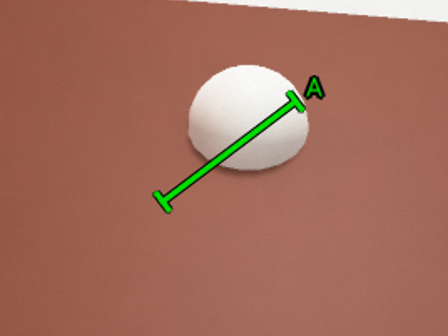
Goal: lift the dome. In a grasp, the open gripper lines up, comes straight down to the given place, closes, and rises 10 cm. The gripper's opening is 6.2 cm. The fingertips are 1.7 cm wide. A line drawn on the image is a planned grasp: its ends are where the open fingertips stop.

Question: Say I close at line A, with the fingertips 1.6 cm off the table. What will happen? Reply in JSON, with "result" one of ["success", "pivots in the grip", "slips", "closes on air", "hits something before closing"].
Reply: {"result": "hits something before closing"}
